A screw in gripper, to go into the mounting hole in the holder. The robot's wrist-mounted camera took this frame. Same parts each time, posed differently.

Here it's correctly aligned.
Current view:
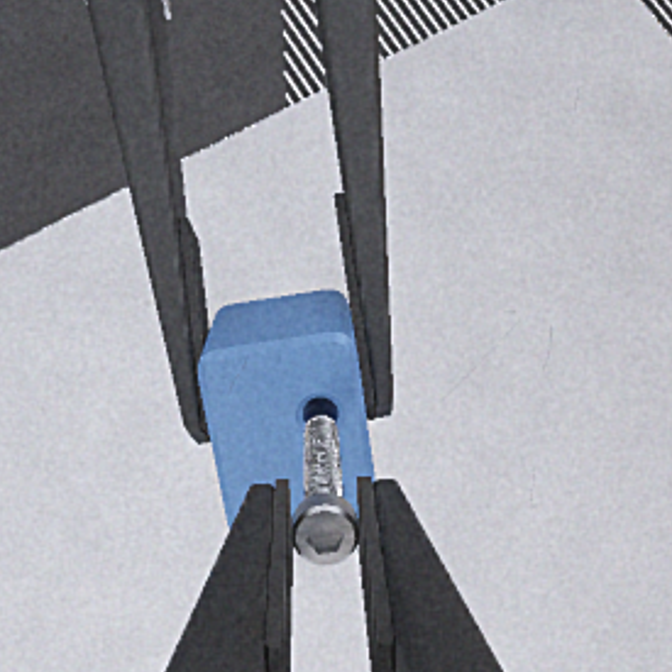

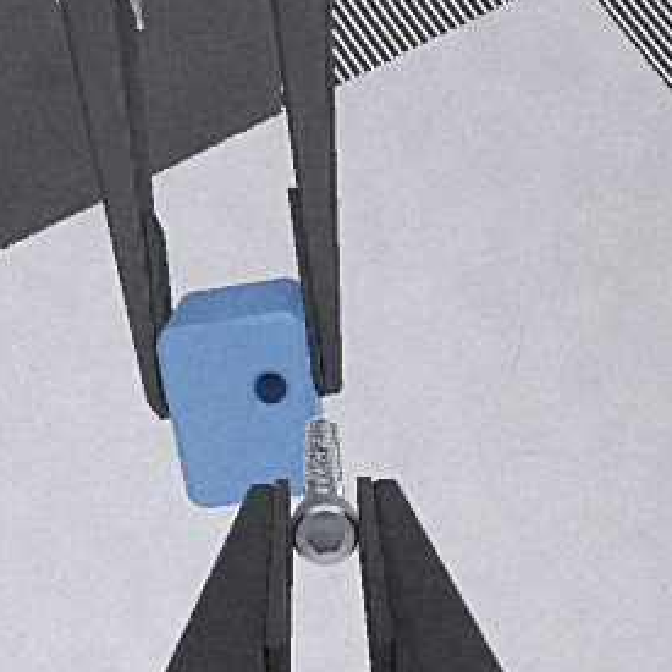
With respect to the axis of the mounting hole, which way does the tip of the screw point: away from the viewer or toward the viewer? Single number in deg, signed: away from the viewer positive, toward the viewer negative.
-1

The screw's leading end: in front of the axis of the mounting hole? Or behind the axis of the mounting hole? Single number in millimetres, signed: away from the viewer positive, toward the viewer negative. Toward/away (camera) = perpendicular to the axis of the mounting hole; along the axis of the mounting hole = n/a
-0.7

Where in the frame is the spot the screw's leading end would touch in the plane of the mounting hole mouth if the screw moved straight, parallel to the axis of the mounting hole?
x=320, y=389

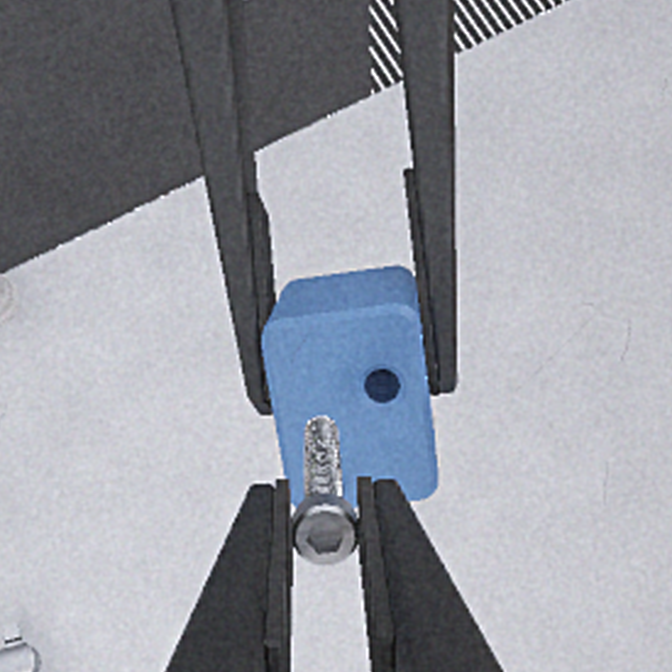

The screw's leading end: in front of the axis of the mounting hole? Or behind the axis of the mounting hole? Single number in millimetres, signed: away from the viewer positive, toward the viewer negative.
5.6

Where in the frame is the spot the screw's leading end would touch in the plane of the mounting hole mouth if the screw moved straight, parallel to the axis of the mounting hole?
x=325, y=410

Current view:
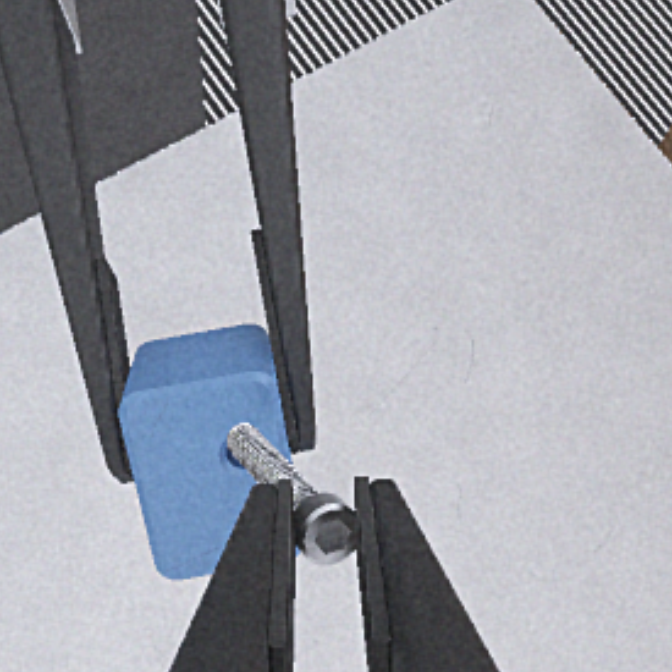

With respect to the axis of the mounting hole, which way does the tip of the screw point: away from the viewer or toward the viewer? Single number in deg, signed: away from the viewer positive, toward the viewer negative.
0

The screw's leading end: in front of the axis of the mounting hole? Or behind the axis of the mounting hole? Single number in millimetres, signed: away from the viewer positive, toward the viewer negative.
-6.2

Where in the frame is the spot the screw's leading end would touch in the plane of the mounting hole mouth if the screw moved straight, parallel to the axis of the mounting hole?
x=241, y=422
